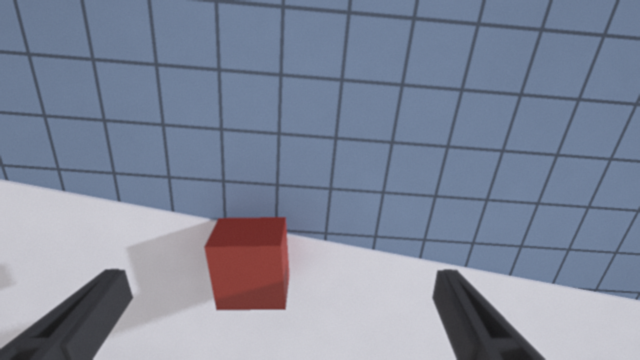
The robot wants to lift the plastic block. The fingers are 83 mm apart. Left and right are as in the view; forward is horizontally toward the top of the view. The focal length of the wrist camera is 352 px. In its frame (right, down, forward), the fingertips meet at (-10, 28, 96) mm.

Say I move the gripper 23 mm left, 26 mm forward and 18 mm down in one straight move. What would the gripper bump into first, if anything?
Nothing

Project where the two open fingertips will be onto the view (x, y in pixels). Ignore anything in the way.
(58, 169) and (347, 170)
